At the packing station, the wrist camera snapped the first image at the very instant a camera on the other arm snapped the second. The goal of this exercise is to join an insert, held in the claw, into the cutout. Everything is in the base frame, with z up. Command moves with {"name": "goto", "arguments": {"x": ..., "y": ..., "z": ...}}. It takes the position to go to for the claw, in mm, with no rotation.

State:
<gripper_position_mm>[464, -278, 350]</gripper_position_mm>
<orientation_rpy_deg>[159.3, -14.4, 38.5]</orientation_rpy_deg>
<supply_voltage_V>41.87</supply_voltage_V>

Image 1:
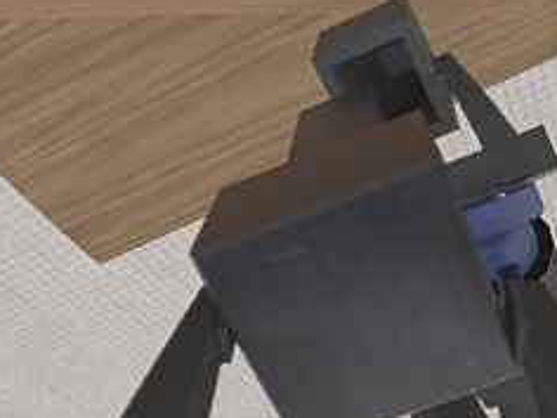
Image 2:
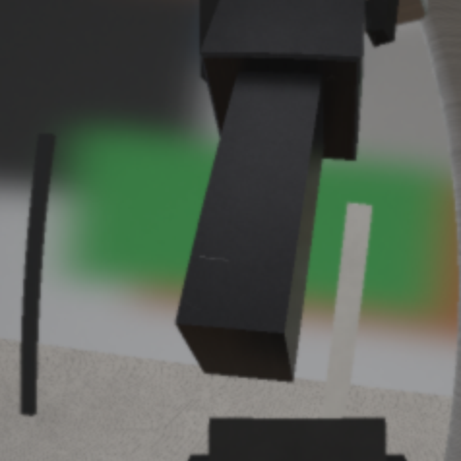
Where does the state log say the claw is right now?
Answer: [464, -278, 350]

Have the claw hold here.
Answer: {"name": "goto", "arguments": {"x": 464, "y": -278, "z": 350}}
